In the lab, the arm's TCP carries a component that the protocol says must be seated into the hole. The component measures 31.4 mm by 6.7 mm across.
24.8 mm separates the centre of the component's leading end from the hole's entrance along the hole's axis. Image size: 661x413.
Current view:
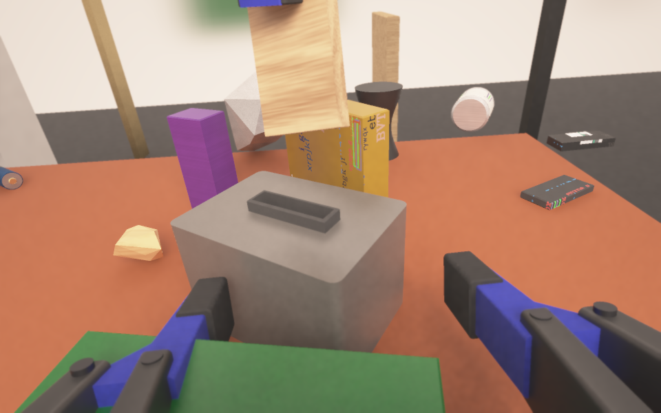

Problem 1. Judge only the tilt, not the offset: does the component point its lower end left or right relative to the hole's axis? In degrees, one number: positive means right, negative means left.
1

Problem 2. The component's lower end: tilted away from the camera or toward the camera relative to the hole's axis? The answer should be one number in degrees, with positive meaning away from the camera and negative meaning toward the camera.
-19
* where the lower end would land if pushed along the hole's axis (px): x=311, y=196
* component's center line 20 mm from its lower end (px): x=298, y=71

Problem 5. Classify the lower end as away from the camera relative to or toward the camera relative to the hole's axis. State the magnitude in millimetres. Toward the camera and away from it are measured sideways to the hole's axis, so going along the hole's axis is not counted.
5 mm away
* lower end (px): x=305, y=132
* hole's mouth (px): x=291, y=204
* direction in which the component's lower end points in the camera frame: [0.11, 0.98, 0.18]
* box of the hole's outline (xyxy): [251, 191, 334, 218]

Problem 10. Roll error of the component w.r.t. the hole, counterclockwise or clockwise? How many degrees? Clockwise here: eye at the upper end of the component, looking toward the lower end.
0 degrees
